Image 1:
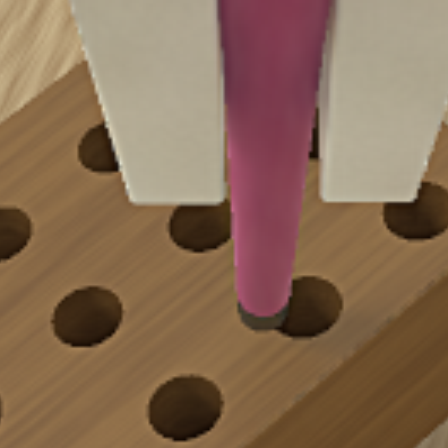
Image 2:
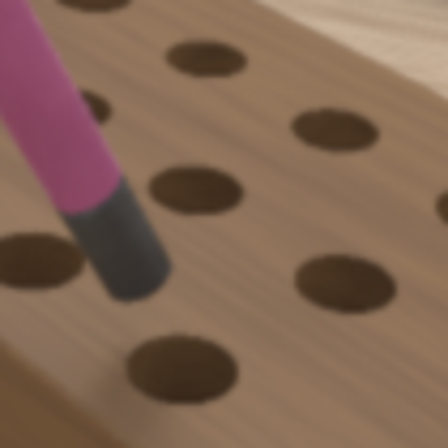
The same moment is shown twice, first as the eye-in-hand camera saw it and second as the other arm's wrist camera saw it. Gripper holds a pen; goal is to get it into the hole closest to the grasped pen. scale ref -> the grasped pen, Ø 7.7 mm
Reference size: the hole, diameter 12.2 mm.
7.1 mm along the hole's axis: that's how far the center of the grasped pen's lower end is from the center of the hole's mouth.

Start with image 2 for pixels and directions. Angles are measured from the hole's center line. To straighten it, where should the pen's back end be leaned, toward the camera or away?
It should be leaned away from the camera.

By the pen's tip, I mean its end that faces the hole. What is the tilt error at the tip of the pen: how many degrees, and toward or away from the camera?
11° away from the camera

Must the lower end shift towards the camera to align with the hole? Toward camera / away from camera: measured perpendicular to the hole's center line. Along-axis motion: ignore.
Yes

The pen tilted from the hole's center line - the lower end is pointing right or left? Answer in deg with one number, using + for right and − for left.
25

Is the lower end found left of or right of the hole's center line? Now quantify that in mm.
Left, 4.8 mm

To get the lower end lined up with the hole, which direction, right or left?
Right

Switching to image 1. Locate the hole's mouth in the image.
[304, 307]

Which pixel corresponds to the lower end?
[262, 308]

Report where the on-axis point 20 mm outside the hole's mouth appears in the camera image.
[286, 229]

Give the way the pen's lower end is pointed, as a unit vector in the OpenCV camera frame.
[-0.02, 0.01, 1.00]

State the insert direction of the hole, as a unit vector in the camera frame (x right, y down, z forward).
[0.15, 0.42, 0.89]

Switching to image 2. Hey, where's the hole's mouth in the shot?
[182, 369]

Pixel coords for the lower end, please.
[142, 281]

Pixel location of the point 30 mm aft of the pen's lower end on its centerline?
[17, 67]

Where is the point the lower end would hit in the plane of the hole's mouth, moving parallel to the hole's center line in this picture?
[139, 335]

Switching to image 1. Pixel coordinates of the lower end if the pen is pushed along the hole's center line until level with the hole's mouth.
[269, 333]

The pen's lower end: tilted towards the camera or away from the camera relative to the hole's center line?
Away
